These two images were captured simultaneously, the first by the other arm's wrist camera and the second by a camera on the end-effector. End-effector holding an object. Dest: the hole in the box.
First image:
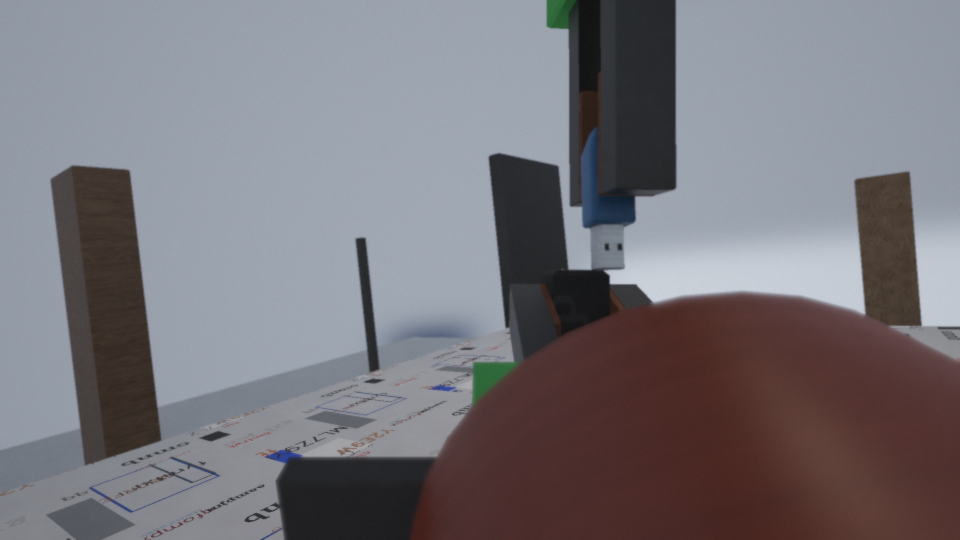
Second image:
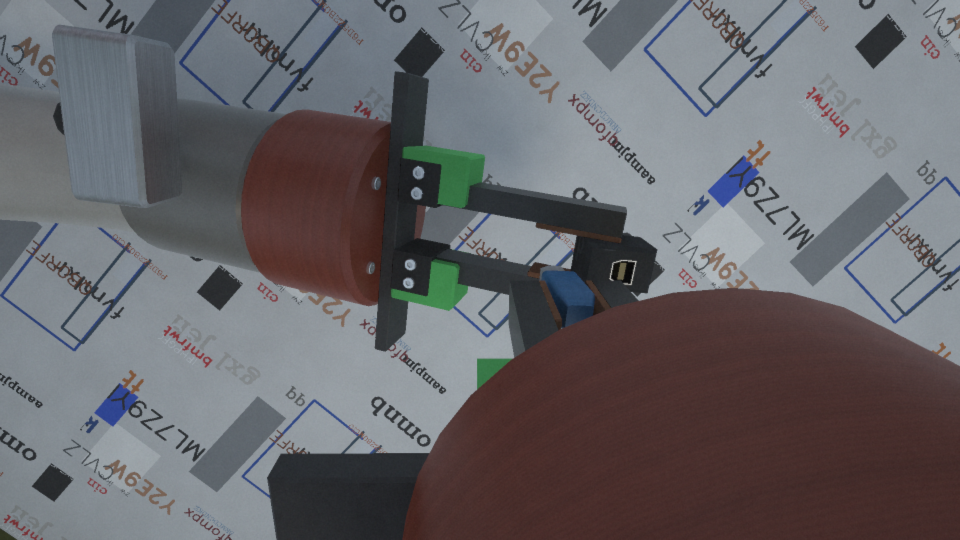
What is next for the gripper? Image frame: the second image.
Swing the object's rear end 4.4 degrees to the left, pivoting on its tip. Shift the object 26.8 mm to the right and 1.2 mm toward the top of the picture. Then slide it straight in.
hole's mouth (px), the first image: [573, 269]
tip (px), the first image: [609, 269]
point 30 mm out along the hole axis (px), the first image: [573, 177]
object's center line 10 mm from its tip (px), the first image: [608, 232]
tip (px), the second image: [549, 275]
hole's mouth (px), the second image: [622, 271]
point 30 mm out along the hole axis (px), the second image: [651, 301]
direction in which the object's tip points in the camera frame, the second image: [-0.09, -0.31, 0.95]
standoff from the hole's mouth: 0.4 mm
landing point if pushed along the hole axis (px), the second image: [549, 275]
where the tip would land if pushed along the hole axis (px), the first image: [609, 270]
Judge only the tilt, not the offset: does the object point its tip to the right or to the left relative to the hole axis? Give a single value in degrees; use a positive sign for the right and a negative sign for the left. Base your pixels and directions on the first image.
+1.1
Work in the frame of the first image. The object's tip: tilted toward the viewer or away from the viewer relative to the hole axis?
toward
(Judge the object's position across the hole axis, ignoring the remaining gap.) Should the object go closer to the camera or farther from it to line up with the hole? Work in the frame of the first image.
Farther
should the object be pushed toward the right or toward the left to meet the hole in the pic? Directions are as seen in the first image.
toward the left
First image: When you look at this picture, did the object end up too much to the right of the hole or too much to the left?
right
